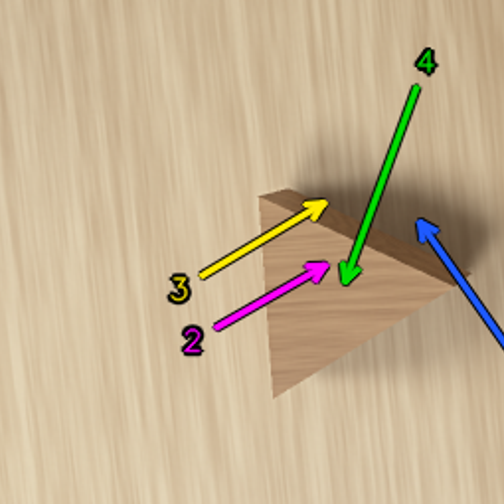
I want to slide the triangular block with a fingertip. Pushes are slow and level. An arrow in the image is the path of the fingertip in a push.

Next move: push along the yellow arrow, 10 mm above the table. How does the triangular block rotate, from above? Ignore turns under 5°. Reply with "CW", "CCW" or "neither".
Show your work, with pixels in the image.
The push goes from (202, 275) to (323, 203).
In the image, it goes mostly right.
The center of mass is at (341, 286).
The push's line passes above the center of mass.
Pushing right, above the center of mass, turns it clockwise.
Answer: CW
